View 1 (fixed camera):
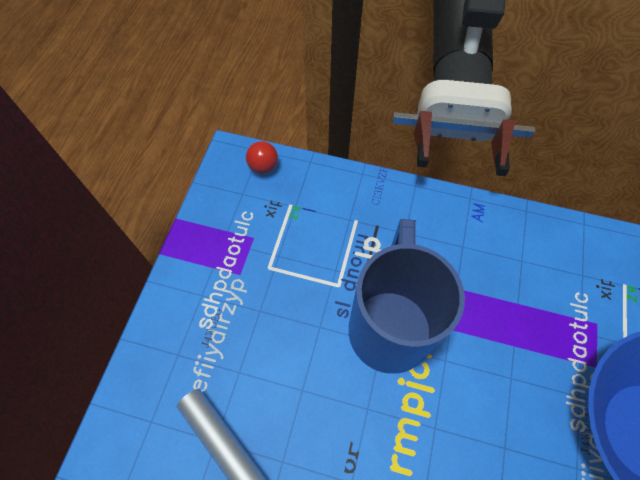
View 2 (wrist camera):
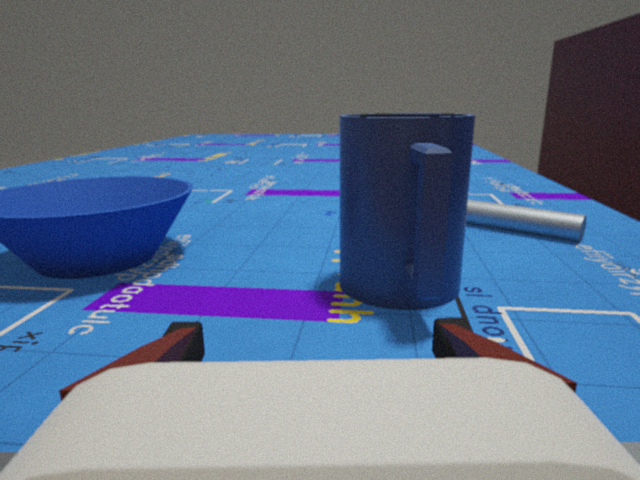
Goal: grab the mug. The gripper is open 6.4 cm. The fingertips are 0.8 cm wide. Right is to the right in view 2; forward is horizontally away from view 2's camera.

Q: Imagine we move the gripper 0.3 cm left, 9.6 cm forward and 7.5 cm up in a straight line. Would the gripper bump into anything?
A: No.
